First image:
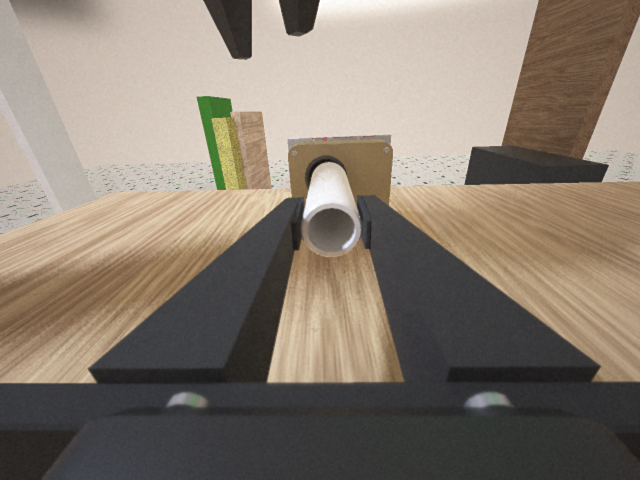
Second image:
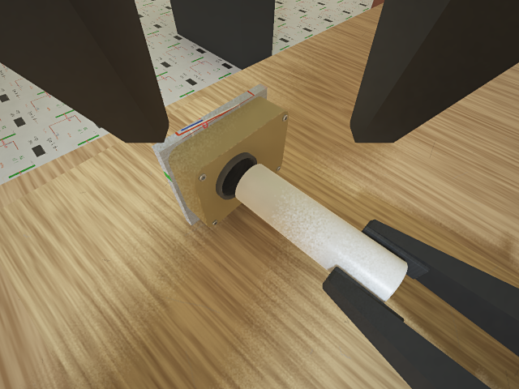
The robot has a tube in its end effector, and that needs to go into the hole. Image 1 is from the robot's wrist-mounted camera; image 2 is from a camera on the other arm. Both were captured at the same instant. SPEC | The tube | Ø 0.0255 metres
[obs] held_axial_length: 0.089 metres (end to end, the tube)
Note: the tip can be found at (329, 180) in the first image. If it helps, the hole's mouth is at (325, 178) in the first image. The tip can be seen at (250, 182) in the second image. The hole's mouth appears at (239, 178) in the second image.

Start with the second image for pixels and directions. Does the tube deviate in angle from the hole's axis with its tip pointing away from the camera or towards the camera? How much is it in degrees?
0.0°
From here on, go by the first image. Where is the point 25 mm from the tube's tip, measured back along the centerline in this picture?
(329, 189)
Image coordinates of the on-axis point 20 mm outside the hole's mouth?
(325, 184)
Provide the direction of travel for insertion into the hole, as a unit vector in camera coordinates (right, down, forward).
[0.02, -0.44, 0.90]
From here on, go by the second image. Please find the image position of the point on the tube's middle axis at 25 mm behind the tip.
(282, 206)
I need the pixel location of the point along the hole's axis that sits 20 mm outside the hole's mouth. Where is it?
(263, 196)
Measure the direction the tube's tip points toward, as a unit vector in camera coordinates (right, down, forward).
[-0.74, -0.55, 0.38]
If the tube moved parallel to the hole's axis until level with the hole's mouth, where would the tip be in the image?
(242, 176)
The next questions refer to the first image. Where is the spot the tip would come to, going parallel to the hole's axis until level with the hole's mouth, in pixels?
(329, 177)
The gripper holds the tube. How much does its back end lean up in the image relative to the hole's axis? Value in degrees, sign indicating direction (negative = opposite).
+0.3
